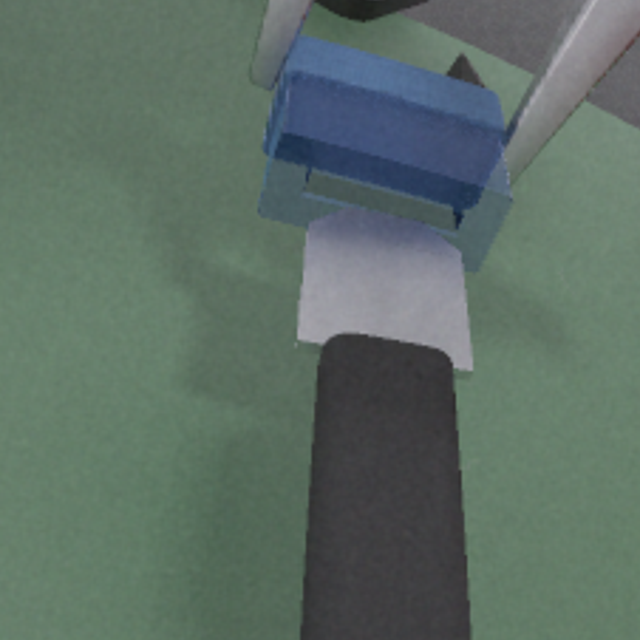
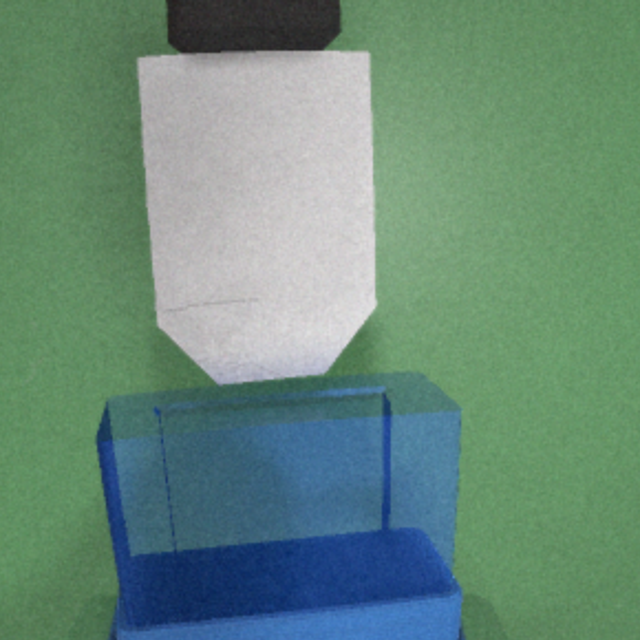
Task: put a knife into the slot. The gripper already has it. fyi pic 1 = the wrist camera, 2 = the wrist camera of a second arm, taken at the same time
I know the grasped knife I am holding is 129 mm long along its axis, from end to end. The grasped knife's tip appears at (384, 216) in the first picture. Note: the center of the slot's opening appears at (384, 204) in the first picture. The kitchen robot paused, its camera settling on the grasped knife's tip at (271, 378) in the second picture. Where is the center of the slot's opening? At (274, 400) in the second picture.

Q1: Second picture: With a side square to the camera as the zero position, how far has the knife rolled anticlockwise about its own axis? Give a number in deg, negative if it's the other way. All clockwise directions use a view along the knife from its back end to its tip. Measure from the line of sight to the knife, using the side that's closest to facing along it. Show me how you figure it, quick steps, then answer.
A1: Across its tip, its midline runs from (218, 383) to (323, 373)
Square to the camera, that would run from (217, 381) to (325, 375)
So it's rolled about 11° anticlockwise
So: 11
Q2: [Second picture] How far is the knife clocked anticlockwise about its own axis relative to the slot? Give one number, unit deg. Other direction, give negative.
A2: 5
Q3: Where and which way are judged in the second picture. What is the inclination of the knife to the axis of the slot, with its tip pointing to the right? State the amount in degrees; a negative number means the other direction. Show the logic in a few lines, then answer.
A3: Tip at (271, 378)
30 mm back along its center line: (258, 127)
If it were straight, that would be at (258, 127)
The difference has a component of 0.0 px to the left
At about 8.93 px/mm, that's 0.0 / 8.93 = 0.0 mm
Its back end leans asin(0.0 / 30) = 0° that way
So: 0
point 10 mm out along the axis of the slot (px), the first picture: (385, 235)
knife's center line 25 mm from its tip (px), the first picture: (384, 302)
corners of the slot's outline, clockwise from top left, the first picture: (310, 174), (464, 217), (455, 234), (304, 193)
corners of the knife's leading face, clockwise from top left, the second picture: (217, 382), (322, 372), (324, 374), (218, 384)
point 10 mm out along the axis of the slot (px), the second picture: (270, 319)
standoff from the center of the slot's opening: 2.6 mm
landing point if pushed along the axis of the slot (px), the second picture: (272, 398)
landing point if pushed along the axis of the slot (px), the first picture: (384, 208)
